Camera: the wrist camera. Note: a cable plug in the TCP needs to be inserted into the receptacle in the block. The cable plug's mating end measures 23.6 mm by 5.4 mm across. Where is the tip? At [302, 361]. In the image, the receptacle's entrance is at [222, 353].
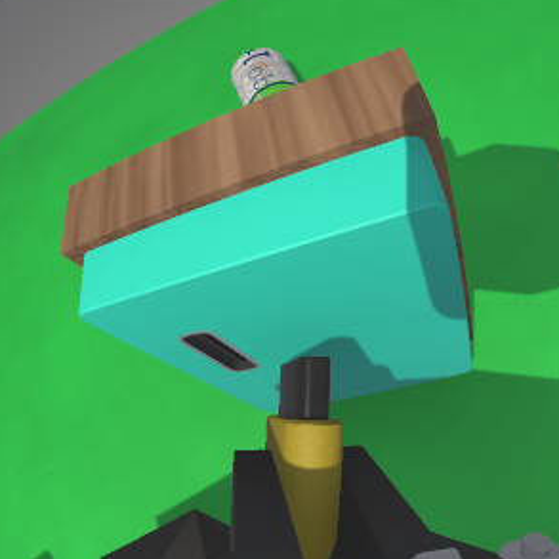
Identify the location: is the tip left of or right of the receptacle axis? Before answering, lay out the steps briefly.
Tip at [302, 361], receptacle at [222, 353]
Gap along the axis ≈ 5.4 mm
Pushed straight in, it lands at [300, 335]
Its miss has a component of 79.1 px right
Scale that way ≈ 4.96 px/mm
Offset = 79.1 / 4.96 = 15.9 mm
Final answer: right
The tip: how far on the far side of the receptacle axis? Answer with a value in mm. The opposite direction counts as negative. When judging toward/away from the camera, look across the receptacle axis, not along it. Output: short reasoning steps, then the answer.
Tip at [302, 361], receptacle at [222, 353]
Gap along the axis ≈ 5.4 mm
Pushed straight in, it lands at [300, 335]
Its miss has a component of 12.1 px toward the camera
Scale that way ≈ 1.82 px/mm
Offset = 12.1 / 1.82 = 6.6 mm
Final answer: -6.6
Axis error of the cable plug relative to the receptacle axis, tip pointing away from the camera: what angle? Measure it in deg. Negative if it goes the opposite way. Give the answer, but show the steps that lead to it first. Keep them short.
If it were straight, the cable plug would be seen about 71° from end-on
It's seen about 86° from end-on
Its back end leans 86 - 71 = 15° away from the camera, so its tip points toward the camera
Final answer: -15
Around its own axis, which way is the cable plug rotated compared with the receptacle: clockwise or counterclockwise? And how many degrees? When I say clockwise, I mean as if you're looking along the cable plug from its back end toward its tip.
clockwise, 31°
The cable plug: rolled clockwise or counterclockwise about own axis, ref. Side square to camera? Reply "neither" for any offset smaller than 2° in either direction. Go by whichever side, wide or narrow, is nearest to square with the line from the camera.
clockwise
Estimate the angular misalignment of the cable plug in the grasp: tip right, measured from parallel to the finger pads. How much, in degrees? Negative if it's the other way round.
+3
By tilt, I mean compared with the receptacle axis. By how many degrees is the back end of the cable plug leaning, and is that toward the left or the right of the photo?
6°, toward the left.
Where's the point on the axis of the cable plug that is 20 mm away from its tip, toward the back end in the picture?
[299, 465]
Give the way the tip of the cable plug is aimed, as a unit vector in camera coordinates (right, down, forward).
[0.05, -0.98, 0.18]
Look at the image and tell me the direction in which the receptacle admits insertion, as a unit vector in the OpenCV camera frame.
[-0.01, -0.90, 0.44]
